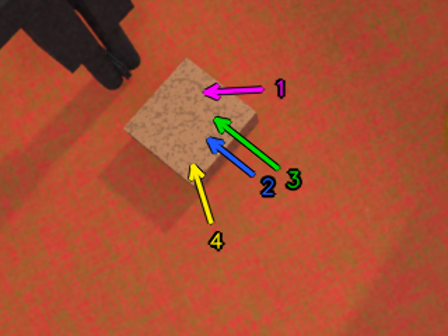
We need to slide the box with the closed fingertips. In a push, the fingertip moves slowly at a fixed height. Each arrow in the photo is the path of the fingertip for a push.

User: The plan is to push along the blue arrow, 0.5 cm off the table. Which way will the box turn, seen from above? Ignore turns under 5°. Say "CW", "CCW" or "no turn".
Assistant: no turn
